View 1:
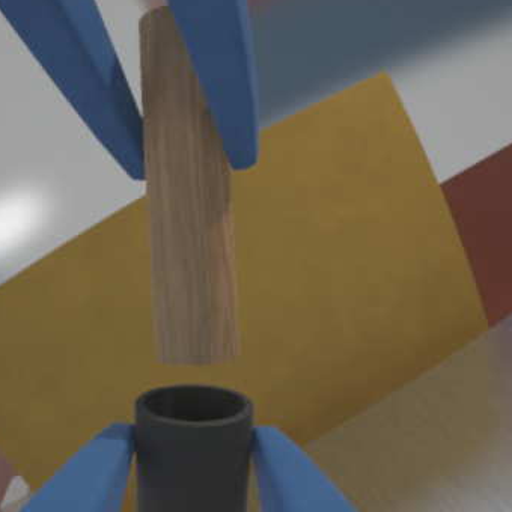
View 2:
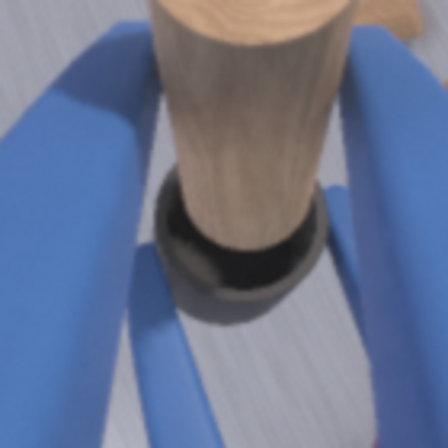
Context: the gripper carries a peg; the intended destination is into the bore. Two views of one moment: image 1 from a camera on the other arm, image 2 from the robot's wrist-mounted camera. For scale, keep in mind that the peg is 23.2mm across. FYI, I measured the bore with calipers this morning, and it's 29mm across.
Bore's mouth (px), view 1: x=194, y=402
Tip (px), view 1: x=197, y=356
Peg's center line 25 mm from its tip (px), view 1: x=192, y=266
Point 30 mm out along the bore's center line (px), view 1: x=196, y=296
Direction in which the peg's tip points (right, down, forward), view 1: [0.06, 0.99, 0.15]
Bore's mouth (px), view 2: x=242, y=217
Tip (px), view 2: x=247, y=188
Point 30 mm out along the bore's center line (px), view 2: x=259, y=181
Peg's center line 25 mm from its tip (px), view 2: x=248, y=149
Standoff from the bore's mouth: 12.8 mm
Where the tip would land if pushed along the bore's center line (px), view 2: x=241, y=203
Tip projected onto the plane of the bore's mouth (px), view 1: x=196, y=398
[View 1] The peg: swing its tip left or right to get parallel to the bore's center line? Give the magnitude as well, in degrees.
4° left
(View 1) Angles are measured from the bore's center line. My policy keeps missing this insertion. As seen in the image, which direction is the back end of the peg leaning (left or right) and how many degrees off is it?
Left, 4 degrees
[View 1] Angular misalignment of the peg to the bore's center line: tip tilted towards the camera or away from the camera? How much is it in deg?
3° towards
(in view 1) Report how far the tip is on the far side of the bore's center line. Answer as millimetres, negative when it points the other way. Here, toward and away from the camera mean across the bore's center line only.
2.9
